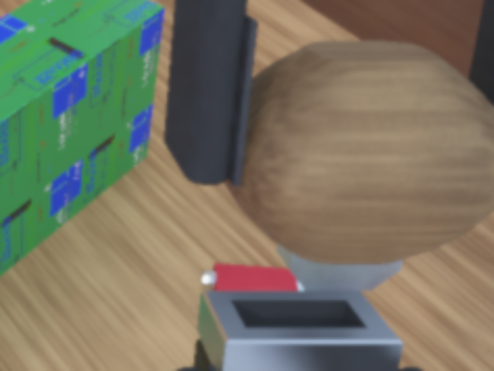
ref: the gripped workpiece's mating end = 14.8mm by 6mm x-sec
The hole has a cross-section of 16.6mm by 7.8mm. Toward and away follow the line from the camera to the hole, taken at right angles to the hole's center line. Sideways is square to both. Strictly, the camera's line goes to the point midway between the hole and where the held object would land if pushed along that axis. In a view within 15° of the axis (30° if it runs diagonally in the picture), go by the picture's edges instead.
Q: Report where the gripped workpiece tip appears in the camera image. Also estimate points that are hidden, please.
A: (333, 284)
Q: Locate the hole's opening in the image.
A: (297, 313)
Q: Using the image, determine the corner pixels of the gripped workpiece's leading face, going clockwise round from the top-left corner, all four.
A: (296, 277), (360, 277), (371, 290), (304, 290)
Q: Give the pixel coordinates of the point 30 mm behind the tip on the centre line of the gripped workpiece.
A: (368, 70)
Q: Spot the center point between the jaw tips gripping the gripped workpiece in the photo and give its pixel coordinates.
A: (355, 162)
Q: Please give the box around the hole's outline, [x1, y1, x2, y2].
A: [230, 300, 367, 328]
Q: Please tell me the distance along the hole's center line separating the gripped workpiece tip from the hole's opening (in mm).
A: 4.6 mm
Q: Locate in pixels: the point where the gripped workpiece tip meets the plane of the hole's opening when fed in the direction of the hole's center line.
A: (328, 313)
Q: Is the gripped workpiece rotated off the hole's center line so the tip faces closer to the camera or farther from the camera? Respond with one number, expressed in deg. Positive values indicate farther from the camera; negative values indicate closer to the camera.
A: 0
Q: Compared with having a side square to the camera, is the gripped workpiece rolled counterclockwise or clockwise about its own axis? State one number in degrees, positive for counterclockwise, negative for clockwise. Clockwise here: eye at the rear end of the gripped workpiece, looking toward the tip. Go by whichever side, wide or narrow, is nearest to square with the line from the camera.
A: 23
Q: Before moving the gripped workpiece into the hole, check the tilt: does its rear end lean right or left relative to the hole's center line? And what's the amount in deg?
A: 0°
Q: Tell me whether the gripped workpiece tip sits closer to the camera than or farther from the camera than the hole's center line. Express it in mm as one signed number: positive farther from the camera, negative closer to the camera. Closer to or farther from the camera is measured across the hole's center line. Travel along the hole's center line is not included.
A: 1.8
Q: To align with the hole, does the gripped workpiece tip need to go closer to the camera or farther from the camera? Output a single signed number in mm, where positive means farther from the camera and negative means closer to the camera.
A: -1.8
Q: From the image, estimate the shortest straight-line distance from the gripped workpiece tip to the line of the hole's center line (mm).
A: 4.4 mm
